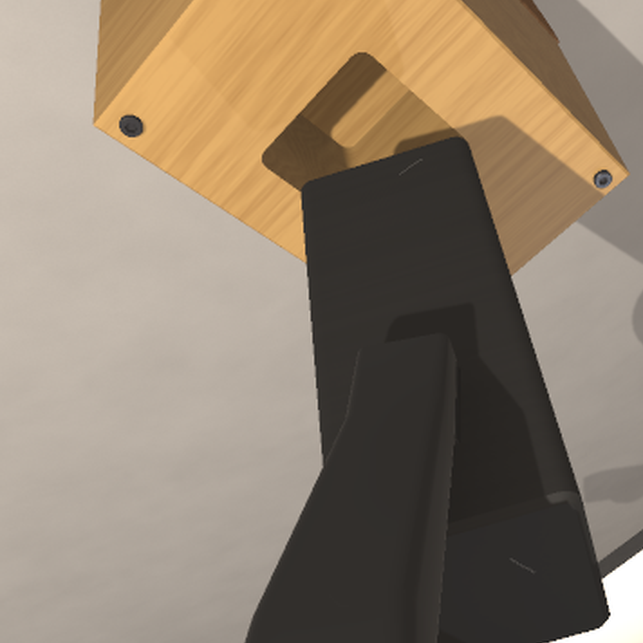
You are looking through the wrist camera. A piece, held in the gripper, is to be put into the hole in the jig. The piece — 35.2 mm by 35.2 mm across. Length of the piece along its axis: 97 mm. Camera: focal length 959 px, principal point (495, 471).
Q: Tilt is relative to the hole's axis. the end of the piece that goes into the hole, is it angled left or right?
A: right

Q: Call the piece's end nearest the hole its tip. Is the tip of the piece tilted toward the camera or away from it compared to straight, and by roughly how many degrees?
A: Away from the camera, 3.3°

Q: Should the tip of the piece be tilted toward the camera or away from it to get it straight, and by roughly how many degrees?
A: Toward the camera, 3.3°

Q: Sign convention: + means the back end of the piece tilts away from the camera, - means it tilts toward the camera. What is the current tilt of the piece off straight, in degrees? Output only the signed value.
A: -3.3

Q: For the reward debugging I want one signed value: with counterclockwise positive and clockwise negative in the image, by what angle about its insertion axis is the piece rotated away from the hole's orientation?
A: -29.3°

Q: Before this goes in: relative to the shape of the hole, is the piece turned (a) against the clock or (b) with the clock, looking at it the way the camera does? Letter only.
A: b

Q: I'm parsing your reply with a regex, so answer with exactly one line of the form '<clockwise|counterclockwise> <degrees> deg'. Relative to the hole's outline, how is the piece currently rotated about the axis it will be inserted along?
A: clockwise 29.3 deg

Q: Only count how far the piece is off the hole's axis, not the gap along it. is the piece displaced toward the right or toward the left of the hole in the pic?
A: toward the right

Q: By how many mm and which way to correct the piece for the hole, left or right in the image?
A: 4.1 mm left
